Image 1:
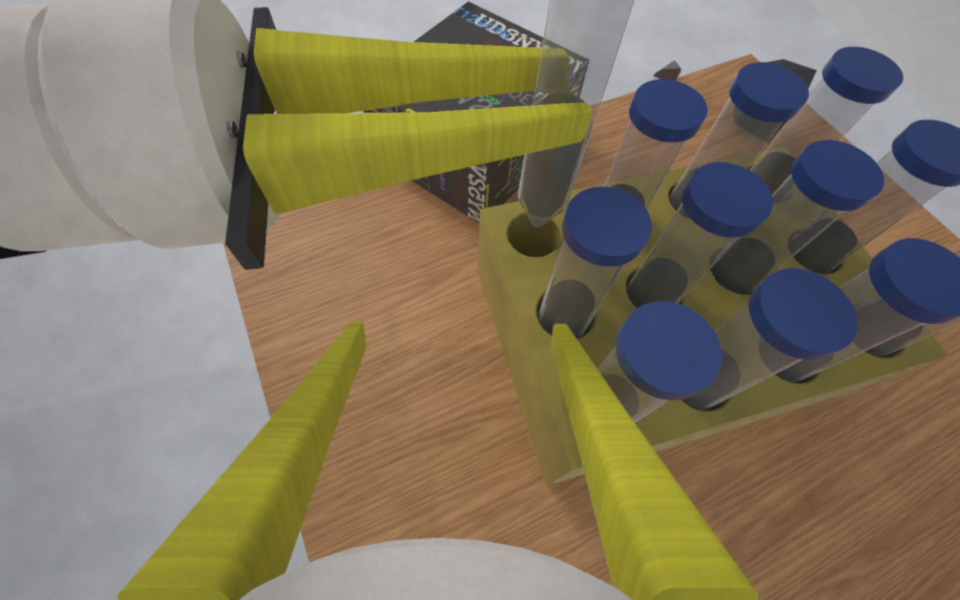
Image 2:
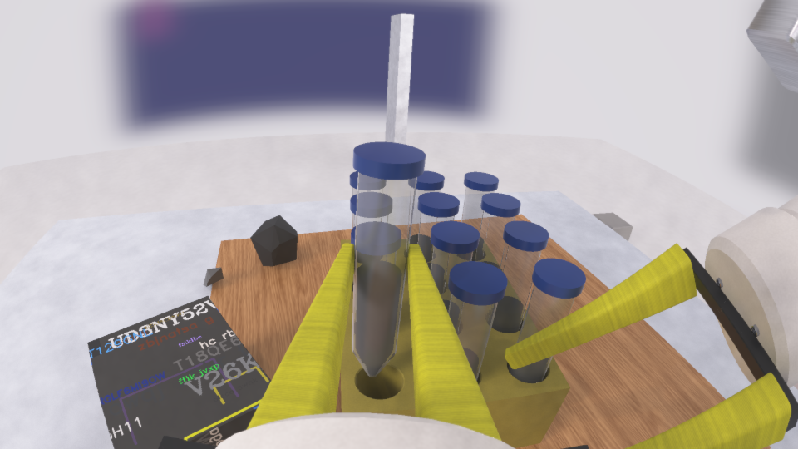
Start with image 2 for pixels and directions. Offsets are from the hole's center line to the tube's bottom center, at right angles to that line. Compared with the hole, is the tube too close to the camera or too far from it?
Too far
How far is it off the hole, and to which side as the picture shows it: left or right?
4 mm to the left
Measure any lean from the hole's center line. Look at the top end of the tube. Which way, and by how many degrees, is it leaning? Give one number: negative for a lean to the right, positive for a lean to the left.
-2°
